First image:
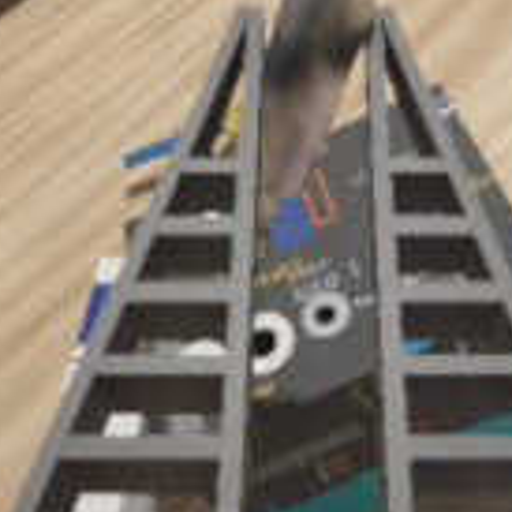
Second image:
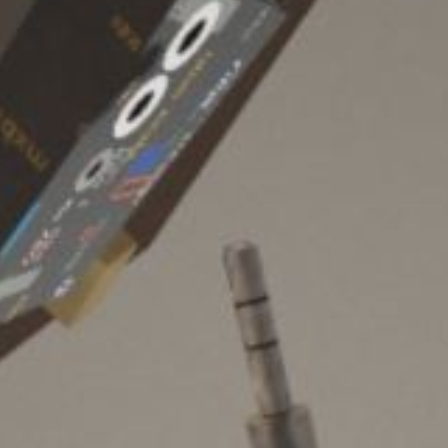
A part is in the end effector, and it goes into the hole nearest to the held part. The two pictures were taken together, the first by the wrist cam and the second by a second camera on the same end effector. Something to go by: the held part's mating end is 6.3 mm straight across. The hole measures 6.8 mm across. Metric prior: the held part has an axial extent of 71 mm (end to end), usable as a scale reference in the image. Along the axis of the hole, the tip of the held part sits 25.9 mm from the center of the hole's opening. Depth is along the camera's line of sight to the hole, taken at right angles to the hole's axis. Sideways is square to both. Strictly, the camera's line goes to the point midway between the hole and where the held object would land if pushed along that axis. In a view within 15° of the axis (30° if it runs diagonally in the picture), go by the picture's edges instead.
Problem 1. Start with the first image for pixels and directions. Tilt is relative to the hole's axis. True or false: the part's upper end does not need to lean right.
true
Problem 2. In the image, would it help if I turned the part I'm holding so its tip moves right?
Yes
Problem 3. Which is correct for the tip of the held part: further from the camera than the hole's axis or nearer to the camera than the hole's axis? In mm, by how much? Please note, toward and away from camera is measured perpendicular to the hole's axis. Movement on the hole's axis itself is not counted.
3.8 mm nearer
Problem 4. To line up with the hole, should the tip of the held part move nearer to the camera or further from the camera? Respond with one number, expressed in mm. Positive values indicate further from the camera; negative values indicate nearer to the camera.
+3.8
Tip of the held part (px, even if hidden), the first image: x=231, y=283
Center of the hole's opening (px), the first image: x=262, y=343
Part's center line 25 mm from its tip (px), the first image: x=264, y=187
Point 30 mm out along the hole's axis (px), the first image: x=207, y=260
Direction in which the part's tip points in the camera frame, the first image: [-0.26, 0.75, 0.61]
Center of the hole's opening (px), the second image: x=140, y=106
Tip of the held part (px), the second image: x=238, y=243
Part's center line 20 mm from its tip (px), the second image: x=265, y=360
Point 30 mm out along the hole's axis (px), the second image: x=268, y=250
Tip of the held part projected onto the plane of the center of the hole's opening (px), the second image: x=124, y=117
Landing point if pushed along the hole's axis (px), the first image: x=277, y=353
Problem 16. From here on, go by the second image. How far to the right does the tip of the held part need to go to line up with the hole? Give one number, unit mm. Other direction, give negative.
+2.9
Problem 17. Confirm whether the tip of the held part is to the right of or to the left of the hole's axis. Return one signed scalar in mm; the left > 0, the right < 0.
+2.9
